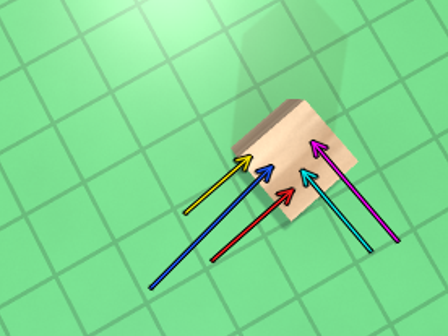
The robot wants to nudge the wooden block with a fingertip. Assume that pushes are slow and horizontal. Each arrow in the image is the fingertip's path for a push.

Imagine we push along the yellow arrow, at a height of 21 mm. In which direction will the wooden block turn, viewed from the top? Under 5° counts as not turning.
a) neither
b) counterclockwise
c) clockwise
c
